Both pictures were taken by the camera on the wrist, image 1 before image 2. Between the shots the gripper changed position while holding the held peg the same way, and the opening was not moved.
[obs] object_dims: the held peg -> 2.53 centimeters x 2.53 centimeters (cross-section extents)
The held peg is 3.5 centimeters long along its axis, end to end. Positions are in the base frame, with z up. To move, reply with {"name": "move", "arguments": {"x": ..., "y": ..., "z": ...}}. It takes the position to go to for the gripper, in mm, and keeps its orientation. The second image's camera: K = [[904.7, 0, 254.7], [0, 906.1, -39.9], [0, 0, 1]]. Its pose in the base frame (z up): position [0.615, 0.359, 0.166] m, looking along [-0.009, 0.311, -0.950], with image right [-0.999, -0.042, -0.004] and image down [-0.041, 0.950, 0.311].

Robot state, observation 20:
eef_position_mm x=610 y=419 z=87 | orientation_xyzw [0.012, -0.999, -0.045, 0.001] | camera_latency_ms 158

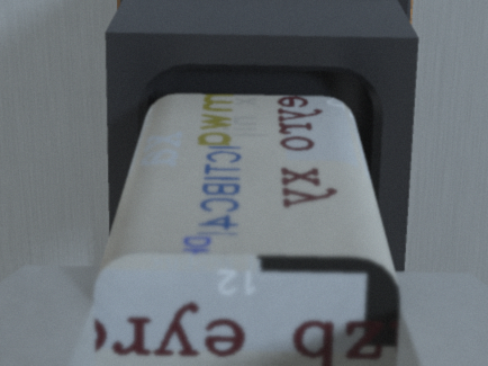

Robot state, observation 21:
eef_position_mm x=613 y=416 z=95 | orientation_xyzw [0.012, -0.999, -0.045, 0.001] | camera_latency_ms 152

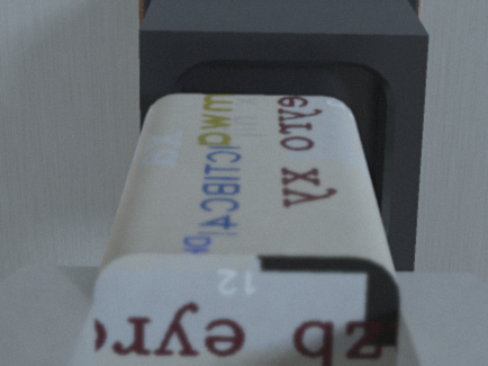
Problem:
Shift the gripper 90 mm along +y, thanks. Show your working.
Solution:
Now at x=613 y=416 z=95
Move by x=0 y=90 z=0
x: 613 + 0 = 613
y: 416 + 90 = 506
z: 95 + 0 = 95
Final answer: {"name": "move", "arguments": {"x": 613, "y": 506, "z": 95}}
